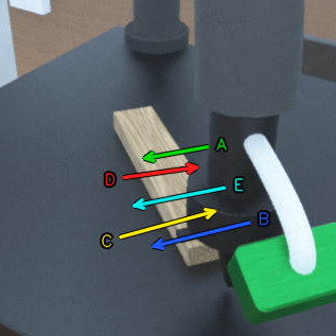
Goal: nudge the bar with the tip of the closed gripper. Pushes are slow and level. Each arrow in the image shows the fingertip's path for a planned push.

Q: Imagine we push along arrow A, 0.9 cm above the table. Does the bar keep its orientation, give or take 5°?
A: No.
